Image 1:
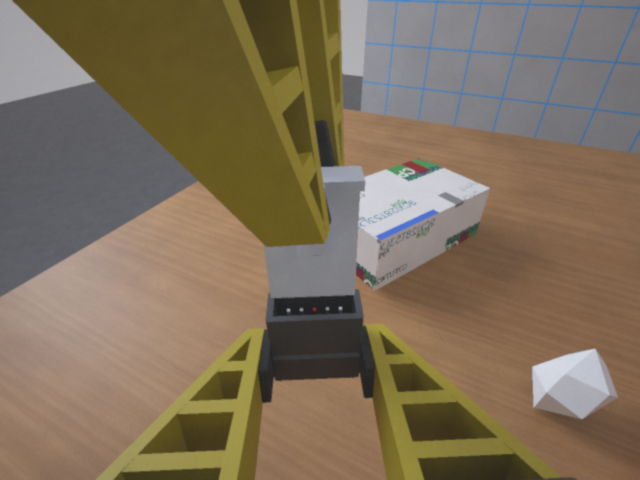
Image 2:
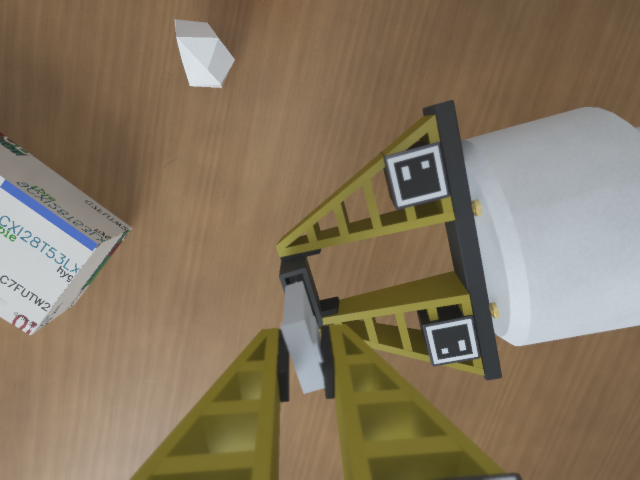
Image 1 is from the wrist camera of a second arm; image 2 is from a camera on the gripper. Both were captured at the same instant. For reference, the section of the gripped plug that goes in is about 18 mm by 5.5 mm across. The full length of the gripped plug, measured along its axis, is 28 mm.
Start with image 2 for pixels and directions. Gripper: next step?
It's lined up and straight, so push it straight in.
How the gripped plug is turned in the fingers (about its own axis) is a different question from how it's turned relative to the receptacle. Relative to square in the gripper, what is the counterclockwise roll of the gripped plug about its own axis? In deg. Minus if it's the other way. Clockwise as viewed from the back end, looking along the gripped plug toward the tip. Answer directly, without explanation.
14.0
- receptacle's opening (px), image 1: (314, 304)
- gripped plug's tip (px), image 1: (312, 288)
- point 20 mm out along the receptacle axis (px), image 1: (311, 233)
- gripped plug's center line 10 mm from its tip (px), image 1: (311, 253)
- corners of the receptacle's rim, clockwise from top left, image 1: (274, 296), (353, 293), (356, 313), (272, 316)
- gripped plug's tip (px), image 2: (302, 308)
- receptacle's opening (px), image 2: (301, 301)
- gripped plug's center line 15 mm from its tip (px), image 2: (303, 332)
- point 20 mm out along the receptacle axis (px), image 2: (302, 331)
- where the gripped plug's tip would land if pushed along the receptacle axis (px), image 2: (301, 301)
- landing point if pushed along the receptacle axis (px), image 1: (313, 304)
